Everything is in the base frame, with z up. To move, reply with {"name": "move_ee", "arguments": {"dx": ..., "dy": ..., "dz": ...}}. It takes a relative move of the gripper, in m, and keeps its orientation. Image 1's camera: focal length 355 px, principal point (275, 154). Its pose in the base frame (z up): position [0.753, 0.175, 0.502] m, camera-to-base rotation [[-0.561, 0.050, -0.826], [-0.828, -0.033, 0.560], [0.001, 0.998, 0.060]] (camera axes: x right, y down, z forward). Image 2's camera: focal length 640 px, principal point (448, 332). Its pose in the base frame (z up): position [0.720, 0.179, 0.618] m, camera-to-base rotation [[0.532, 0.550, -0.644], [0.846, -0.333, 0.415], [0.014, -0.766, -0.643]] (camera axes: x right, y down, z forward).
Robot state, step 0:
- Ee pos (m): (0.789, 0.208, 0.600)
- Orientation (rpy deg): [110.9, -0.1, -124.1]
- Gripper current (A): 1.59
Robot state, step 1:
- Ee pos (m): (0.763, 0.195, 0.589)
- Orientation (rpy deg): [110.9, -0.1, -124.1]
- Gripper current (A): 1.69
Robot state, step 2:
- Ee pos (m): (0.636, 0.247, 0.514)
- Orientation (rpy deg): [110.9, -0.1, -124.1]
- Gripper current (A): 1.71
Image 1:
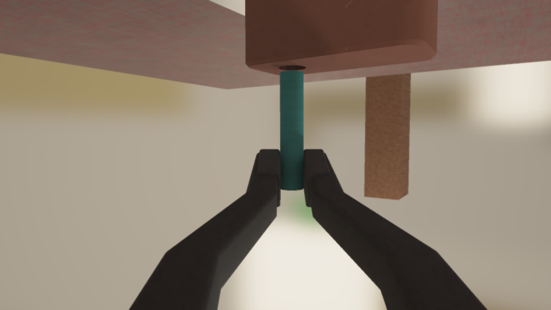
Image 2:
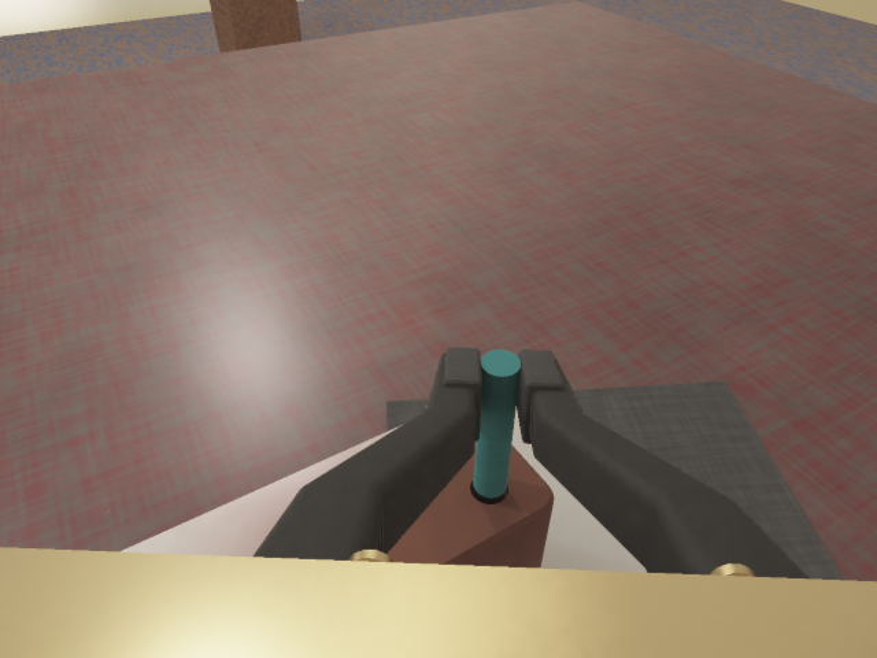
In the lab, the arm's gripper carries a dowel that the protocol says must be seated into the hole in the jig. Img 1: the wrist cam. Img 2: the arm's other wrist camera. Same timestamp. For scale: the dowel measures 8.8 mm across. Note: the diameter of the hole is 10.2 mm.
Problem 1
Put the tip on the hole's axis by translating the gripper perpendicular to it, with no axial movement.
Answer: {"name": "move_ee", "arguments": {"dx": 0.000, "dy": 0.000, "dz": 0.000}}
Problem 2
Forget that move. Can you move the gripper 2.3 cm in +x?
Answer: {"name": "move_ee", "arguments": {"dx": 0.023, "dy": 0.000, "dz": 0.000}}
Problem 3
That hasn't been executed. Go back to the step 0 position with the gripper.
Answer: {"name": "move_ee", "arguments": {"dx": 0.153, "dy": -0.039, "dz": 0.086}}
